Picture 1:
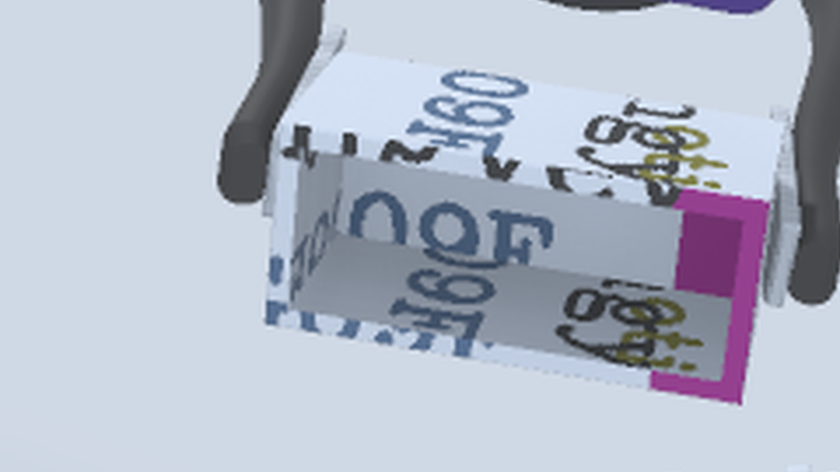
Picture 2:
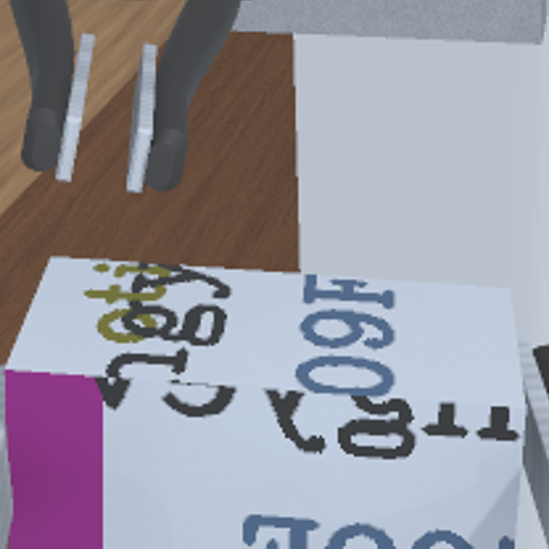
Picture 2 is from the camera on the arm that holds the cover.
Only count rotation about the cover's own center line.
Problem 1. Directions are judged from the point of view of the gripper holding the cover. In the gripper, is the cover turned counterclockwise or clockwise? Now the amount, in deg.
clockwise, 4 degrees
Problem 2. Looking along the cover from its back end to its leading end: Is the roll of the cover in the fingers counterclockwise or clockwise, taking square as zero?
clockwise
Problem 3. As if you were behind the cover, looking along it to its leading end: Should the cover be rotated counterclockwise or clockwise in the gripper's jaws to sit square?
counterclockwise
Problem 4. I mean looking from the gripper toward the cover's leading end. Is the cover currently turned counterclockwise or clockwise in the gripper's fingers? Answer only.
clockwise
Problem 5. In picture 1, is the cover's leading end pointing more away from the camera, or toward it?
toward
